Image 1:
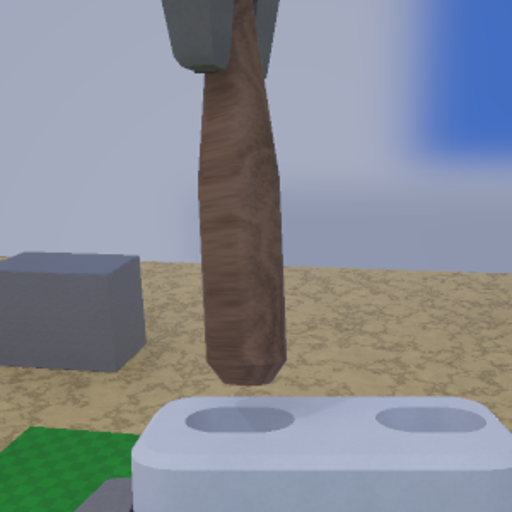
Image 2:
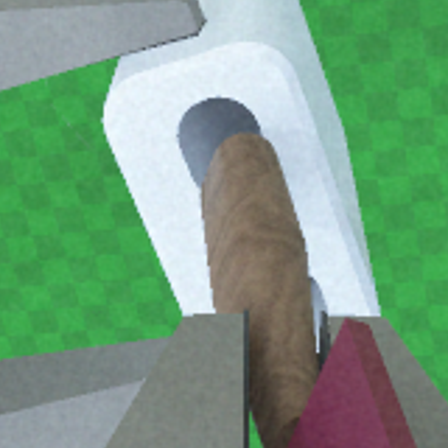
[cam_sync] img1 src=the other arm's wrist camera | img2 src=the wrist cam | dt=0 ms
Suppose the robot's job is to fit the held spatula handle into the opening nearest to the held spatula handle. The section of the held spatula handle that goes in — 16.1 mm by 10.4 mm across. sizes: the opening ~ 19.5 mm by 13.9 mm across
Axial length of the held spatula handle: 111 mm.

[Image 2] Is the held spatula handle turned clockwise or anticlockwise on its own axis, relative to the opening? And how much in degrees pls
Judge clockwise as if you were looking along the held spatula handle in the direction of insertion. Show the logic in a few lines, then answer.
Across its leading end, its midline runs from [218, 164] to [254, 175]
Matched to the opening, that would run from [218, 176] to [254, 163]
So it's rolled about 41° clockwise
Answer: Clockwise, 41 degrees

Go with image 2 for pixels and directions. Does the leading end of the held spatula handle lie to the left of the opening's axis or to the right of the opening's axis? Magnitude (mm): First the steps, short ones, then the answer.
Leading end at [236, 169], opening at [224, 150]
Gap along the axis ≈ 6.3 mm
Pushed straight in, it lands at [237, 152]
Its miss has a component of 12.7 px to the right
Scale that way ≈ 5.99 px/mm
Offset = 12.7 / 5.99 = 2.1 mm
Answer: Right, 2.1 mm

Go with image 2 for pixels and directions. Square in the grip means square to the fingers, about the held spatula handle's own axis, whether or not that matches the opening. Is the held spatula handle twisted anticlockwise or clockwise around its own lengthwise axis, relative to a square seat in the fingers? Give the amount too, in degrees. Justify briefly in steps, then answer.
Across its leading end, its midline runs from [218, 164] to [254, 175]
Square in the fingers, that would run from [217, 170] to [255, 169]
So it's rolled about 20° clockwise
Answer: Clockwise, 20 degrees

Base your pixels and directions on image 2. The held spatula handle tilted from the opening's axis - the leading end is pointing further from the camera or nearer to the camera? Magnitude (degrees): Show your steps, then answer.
If it were straight, the held spatula handle would be seen about 27° from end-on
It's seen about 23° from end-on
Its back end leans 27 - 23 = 4° nearer to the camera, so its leading end points further from the camera
Answer: Further, 4 degrees

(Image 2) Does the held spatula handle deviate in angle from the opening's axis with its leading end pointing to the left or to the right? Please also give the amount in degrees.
Left, 5 degrees

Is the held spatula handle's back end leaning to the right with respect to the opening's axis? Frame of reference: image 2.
Yes
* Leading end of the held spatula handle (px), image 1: [247, 382]
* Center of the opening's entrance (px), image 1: [240, 419]
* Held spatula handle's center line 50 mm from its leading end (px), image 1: [234, 99]
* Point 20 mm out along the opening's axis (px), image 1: [238, 308]
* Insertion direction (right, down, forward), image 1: [0.00, 0.99, 0.17]
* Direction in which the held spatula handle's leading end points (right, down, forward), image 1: [0.04, 1.00, 0.06]
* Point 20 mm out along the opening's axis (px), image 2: [221, 208]
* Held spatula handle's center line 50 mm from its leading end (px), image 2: [272, 333]
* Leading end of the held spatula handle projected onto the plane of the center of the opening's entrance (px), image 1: [247, 415]

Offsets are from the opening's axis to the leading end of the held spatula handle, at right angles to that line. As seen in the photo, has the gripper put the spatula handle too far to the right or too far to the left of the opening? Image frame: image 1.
It has put it too far to the right.

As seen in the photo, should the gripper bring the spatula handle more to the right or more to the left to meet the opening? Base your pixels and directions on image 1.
It should bring it more to the left.
